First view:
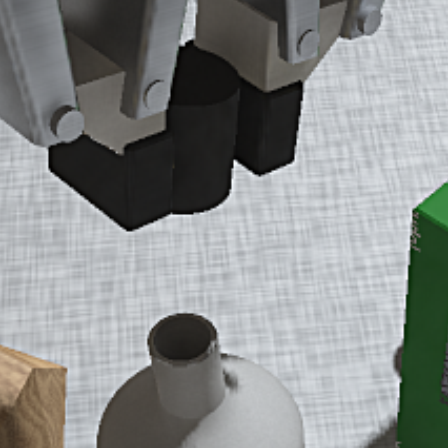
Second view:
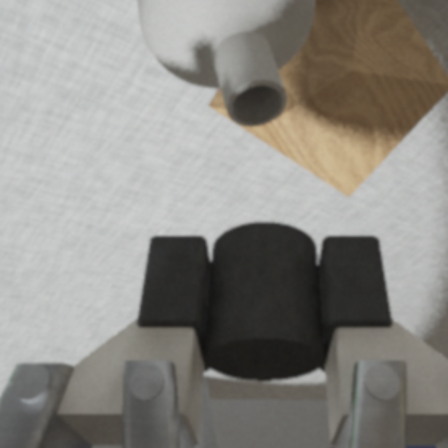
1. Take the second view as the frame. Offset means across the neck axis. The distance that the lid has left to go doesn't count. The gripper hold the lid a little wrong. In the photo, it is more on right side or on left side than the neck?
Left side
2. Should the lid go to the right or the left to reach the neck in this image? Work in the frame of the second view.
The right
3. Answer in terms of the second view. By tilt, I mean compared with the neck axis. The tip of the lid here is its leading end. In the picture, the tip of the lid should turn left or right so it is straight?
left
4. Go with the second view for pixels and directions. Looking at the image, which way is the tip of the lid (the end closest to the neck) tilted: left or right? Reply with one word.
right
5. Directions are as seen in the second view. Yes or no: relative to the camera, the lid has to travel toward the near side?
Yes
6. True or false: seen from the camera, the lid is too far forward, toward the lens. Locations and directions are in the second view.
False
